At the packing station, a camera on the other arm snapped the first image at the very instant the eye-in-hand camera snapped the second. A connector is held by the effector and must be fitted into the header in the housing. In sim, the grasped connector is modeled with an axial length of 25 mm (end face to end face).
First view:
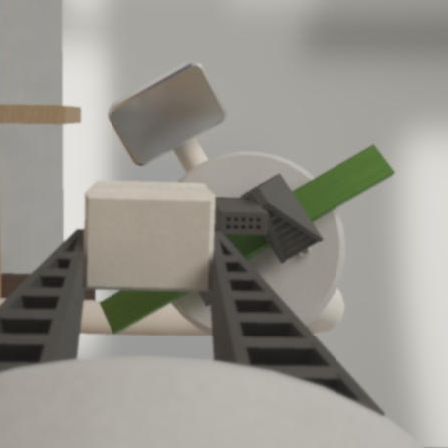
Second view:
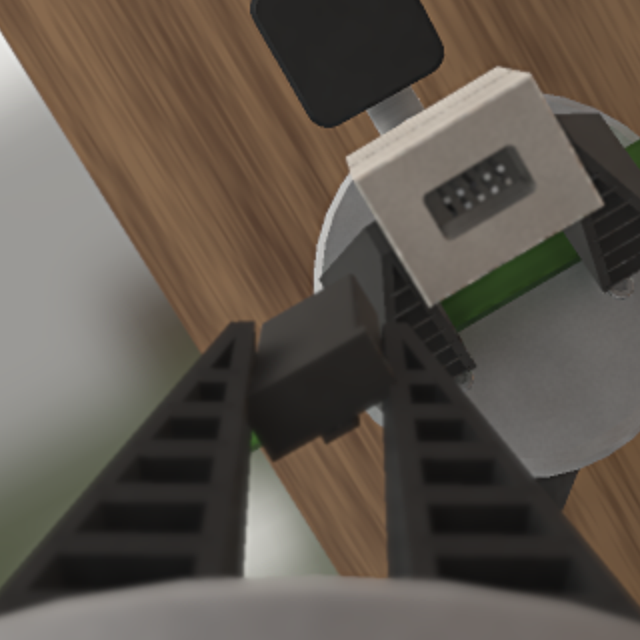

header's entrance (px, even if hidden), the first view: [149, 221]
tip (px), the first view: [243, 223]
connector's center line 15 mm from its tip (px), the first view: [235, 213]
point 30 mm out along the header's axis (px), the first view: [149, 203]
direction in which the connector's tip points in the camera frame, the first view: [0.02, 0.08, -1.00]
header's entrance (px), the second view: [479, 193]
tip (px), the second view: [319, 320]
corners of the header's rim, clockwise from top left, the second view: [419, 196], [512, 141], [539, 189], [447, 243]
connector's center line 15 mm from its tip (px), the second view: [318, 362]
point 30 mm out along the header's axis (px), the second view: [531, 242]
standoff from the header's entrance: 8.6 mm
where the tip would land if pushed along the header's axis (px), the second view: [318, 301]
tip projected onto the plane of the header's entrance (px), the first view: [249, 229]
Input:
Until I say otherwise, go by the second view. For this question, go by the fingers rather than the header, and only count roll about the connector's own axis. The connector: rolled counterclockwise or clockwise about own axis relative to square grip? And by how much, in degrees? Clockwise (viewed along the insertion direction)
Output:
31 degrees counterclockwise
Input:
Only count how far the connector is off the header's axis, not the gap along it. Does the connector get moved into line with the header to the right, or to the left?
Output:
right
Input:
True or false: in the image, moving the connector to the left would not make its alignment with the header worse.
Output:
False
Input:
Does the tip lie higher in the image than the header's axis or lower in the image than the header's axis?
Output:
lower
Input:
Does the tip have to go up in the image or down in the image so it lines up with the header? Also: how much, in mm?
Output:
14.1 mm up
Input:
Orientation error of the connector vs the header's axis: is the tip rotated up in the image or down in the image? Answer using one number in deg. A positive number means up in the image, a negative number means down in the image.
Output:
+1
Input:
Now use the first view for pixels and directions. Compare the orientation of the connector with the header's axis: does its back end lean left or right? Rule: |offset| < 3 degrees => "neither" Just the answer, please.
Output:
neither
